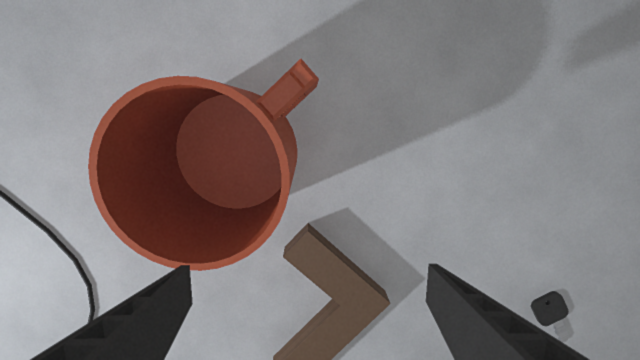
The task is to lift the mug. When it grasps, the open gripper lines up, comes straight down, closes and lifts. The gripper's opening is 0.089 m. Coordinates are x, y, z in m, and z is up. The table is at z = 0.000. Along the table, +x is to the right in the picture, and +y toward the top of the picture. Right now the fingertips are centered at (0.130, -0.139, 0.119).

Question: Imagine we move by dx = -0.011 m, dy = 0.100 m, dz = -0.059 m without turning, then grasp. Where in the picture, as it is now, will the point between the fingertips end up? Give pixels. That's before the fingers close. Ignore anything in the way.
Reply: (286, 34)

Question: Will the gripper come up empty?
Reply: Yes

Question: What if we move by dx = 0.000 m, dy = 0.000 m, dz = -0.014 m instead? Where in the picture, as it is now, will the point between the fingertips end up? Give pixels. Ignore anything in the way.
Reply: (310, 266)

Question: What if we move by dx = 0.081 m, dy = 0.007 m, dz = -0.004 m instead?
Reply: (516, 259)

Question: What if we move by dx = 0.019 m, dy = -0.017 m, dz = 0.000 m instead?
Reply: (359, 322)

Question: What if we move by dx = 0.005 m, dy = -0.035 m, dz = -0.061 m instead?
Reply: (318, 285)

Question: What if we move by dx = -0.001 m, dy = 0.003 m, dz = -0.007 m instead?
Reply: (308, 267)

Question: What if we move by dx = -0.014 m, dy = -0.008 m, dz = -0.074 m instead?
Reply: (287, 233)

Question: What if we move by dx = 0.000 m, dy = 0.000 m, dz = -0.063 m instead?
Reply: (310, 226)
